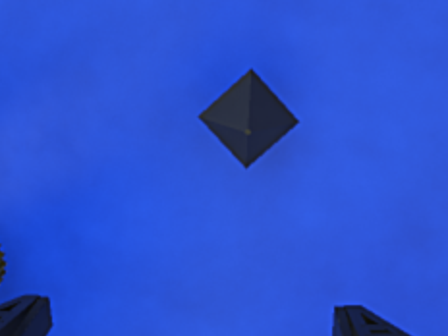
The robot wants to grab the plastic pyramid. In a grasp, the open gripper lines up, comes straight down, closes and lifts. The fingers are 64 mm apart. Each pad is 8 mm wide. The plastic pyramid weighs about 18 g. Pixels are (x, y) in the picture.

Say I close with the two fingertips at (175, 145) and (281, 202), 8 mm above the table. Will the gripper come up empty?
Yes
